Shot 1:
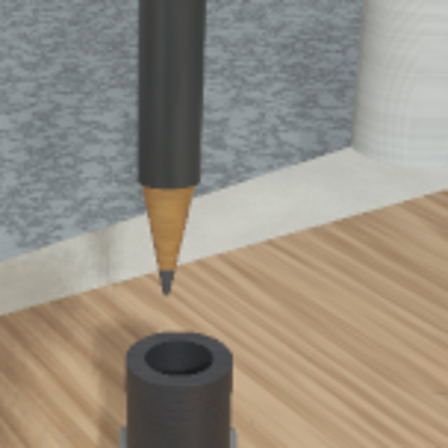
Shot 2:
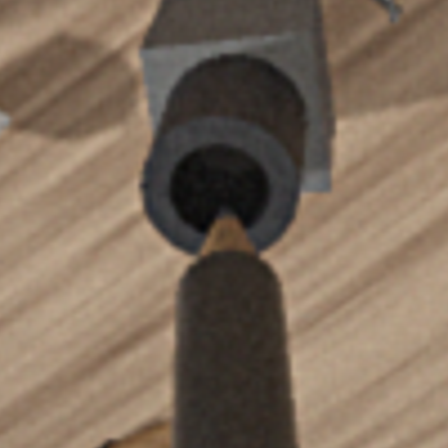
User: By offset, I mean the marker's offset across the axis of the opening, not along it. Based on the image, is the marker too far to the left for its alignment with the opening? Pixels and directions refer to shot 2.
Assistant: No

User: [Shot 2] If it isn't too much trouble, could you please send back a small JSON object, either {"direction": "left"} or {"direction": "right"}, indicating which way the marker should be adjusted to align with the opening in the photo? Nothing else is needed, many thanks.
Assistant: {"direction": "left"}

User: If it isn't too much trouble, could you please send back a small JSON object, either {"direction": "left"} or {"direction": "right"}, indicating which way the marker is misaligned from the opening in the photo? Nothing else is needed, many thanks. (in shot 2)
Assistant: {"direction": "right"}

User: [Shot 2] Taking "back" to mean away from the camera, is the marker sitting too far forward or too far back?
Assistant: too far forward

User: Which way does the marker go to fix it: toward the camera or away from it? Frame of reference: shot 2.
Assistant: Away from the camera, 3.6 mm.

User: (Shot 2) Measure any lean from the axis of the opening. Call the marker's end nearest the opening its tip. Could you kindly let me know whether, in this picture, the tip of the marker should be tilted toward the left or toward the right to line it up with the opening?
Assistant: The tip should be tilted toward the right.

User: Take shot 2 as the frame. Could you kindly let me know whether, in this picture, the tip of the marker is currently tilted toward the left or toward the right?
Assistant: The tip is tilted toward the left.

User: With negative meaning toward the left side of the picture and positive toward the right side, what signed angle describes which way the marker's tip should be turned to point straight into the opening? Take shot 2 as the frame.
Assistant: +6°
